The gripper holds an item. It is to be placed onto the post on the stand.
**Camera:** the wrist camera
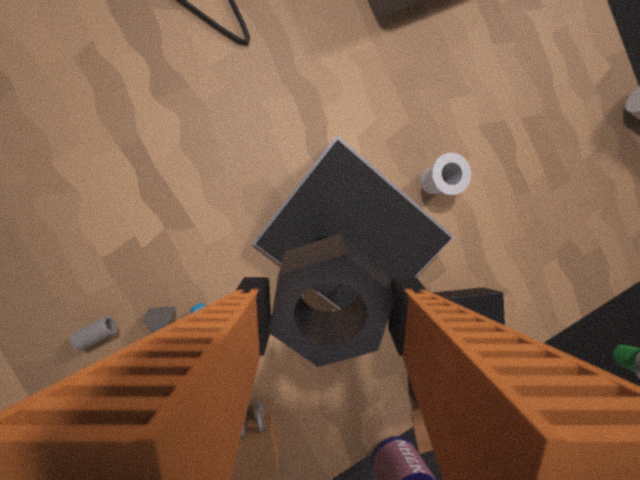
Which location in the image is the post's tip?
(324, 274)

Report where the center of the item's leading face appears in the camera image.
(328, 285)

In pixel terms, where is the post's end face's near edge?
(324, 255)

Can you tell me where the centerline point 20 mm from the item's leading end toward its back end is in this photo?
(330, 314)

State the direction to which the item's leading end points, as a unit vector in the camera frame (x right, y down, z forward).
[0.00, -0.34, 0.94]

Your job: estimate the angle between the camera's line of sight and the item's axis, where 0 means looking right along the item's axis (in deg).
28.5°

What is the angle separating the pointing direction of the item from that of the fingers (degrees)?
4.1°

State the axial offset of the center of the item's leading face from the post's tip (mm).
44 mm

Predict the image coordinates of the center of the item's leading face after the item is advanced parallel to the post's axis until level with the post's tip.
(327, 253)

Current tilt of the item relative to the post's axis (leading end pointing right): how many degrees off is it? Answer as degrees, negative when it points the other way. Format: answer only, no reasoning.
-0.8

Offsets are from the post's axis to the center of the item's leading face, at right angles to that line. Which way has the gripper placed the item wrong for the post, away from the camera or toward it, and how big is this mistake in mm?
Toward the camera, 12 mm.

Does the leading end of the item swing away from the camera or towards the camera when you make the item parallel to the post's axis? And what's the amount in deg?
away, 6.0°

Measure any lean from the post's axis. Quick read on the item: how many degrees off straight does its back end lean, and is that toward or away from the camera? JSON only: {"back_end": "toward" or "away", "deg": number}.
{"back_end": "away", "deg": 6.0}

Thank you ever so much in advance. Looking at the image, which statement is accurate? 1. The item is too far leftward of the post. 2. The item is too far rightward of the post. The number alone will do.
2
